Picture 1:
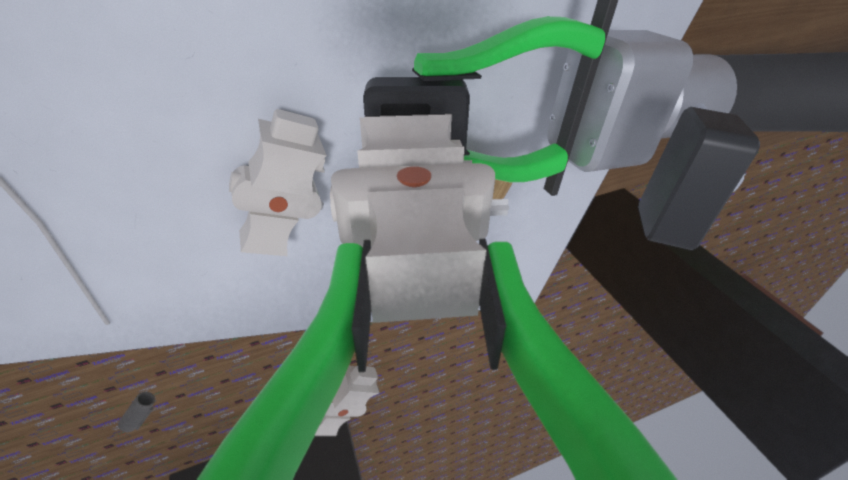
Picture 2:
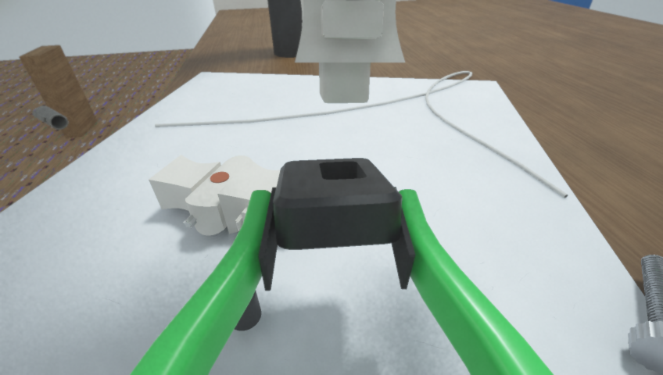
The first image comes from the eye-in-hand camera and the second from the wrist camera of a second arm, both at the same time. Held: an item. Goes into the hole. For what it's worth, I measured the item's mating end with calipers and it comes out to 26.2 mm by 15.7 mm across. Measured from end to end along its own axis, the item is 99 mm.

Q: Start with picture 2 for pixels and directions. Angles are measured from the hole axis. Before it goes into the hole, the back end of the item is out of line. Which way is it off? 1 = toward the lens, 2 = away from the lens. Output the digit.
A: 1

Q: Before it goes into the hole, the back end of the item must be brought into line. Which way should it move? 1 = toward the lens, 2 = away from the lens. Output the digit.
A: 2

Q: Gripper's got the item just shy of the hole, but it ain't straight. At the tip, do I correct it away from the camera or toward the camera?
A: Toward

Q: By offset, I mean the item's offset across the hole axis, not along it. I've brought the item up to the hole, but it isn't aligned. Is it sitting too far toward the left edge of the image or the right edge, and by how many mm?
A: The right edge, 0.8 mm
